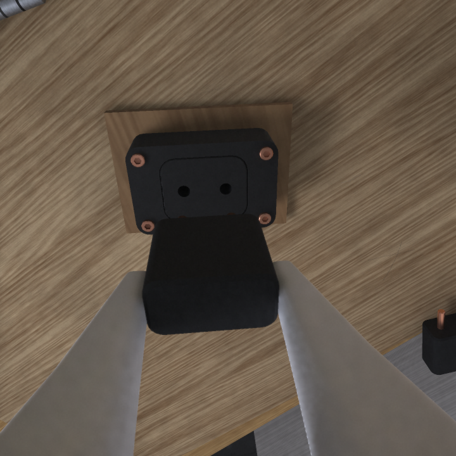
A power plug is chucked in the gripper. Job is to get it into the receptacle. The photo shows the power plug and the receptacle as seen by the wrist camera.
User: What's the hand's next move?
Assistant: It's lined up and straight, so slide it straight in.
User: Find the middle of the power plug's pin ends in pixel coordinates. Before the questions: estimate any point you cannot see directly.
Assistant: (206, 218)
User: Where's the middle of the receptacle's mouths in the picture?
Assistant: (204, 190)
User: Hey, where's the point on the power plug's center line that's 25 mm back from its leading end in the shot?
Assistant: (209, 253)
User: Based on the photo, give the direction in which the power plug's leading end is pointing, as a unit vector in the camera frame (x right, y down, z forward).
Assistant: [-0.08, -0.49, 0.87]
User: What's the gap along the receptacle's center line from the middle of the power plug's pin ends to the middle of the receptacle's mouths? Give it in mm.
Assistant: 27.1 mm
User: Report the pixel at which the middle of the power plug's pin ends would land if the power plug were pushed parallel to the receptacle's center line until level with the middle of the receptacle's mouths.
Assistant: (205, 190)
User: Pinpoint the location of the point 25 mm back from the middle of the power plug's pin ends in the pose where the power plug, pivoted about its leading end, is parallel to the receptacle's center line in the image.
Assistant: (209, 253)
